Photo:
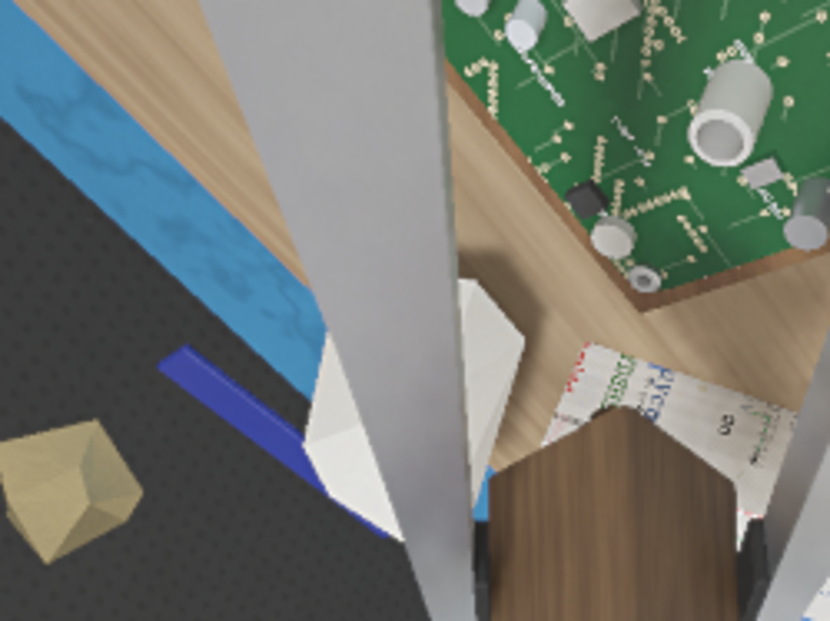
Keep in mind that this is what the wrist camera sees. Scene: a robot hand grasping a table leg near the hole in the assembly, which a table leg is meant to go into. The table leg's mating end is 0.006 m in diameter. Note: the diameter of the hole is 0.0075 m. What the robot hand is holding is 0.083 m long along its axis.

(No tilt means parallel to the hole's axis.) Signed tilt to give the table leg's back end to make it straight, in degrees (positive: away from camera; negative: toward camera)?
+5°

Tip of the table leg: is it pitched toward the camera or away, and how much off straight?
Away, 5°

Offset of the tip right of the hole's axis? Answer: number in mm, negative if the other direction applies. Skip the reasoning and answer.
0

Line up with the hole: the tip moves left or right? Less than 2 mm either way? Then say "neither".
neither

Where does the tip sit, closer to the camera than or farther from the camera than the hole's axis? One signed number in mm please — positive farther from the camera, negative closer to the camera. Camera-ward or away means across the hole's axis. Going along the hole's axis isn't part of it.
-6

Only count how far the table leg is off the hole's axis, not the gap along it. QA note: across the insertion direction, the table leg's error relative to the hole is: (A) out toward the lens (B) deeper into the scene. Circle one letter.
A

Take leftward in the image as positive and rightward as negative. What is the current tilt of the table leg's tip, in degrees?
19°

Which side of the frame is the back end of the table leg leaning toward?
Right
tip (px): (610, 418)
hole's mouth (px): (719, 140)
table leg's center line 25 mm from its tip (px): (613, 586)
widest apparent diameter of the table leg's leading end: 44 px
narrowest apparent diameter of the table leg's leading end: 27 px
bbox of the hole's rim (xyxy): [696, 119, 743, 161]
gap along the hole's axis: 57 mm
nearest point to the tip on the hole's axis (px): (599, 440)
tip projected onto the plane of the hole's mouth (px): (733, 111)
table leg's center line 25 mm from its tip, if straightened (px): (546, 579)
